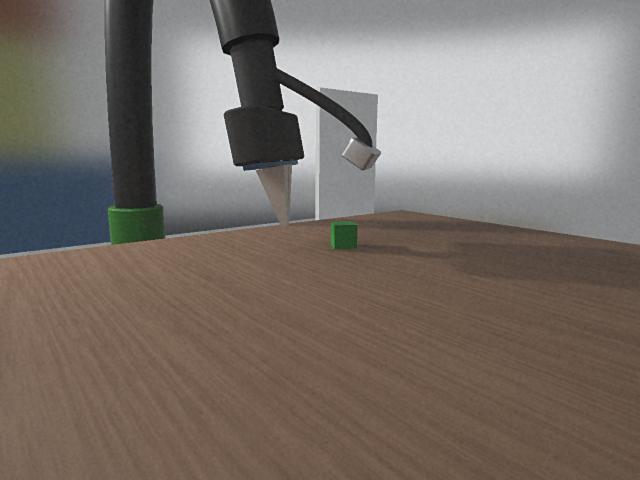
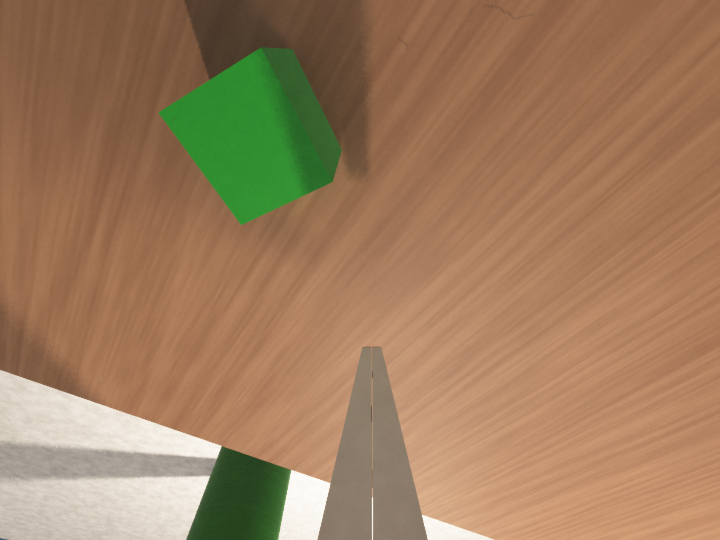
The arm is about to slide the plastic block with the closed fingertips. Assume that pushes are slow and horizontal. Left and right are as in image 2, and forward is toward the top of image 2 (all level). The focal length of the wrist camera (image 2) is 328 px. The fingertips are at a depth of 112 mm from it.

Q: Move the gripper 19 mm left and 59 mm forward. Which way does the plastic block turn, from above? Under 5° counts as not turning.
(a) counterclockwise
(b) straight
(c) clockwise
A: a

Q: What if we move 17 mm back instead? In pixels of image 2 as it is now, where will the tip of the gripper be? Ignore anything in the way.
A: (370, 383)

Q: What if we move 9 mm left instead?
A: (345, 350)
